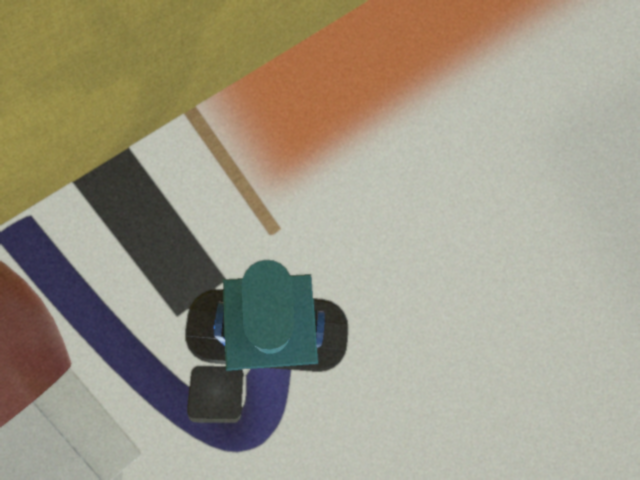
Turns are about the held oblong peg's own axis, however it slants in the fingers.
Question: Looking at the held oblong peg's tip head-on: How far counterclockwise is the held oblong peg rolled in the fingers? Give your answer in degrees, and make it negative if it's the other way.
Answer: 9
